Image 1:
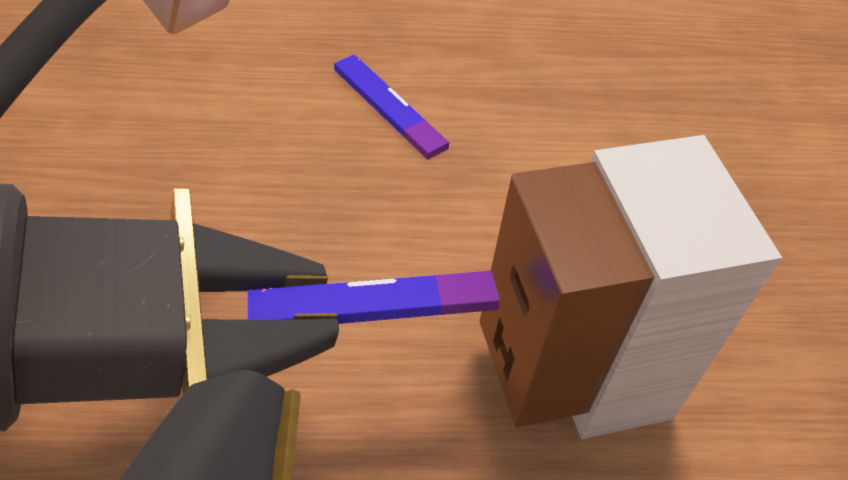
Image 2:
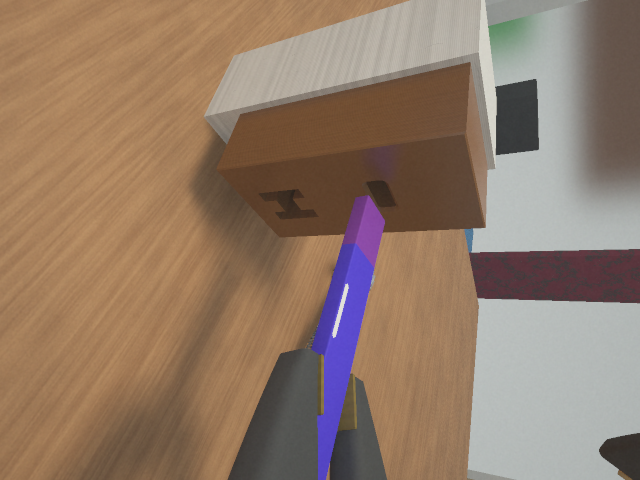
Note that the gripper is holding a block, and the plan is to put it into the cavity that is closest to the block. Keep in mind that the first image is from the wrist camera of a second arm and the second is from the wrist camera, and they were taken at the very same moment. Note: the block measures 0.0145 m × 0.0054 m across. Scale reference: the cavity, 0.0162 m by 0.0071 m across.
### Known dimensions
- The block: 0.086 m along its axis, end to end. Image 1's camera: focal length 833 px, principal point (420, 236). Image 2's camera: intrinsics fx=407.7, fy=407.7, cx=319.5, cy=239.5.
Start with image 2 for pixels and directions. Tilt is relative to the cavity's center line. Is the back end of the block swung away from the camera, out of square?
No

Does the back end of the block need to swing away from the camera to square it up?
Yes

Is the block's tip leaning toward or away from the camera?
It's leaning away from the camera.

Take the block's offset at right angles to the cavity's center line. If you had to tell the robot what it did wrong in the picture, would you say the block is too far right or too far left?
I'd say it's too far left.

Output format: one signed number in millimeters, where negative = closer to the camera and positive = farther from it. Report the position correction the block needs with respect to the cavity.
2

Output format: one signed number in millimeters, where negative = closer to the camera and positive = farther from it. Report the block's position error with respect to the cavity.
-2

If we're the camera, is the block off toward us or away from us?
toward us

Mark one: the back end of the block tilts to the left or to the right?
left

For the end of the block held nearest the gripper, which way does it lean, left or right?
left

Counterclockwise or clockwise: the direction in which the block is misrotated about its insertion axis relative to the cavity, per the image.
counterclockwise

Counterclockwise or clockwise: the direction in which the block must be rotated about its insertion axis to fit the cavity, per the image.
clockwise

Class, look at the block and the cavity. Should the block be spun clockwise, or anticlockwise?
clockwise
